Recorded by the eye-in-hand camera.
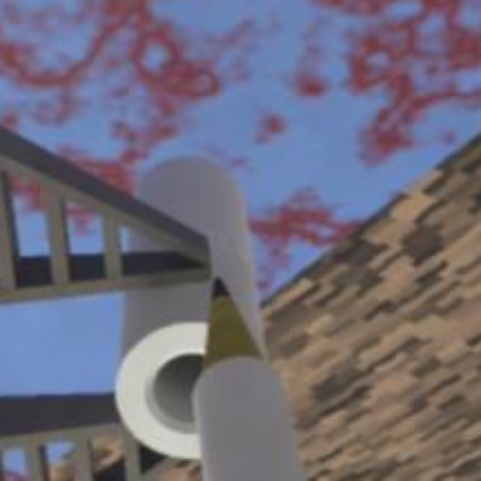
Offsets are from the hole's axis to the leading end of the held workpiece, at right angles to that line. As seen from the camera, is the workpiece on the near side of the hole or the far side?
near
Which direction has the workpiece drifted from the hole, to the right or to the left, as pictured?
It has drifted to the right.
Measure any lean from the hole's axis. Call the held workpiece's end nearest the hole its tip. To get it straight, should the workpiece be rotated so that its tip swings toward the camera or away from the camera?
Away from the camera
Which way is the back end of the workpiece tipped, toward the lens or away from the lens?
Away from the lens
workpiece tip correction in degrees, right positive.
3
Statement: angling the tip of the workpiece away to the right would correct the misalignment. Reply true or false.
true
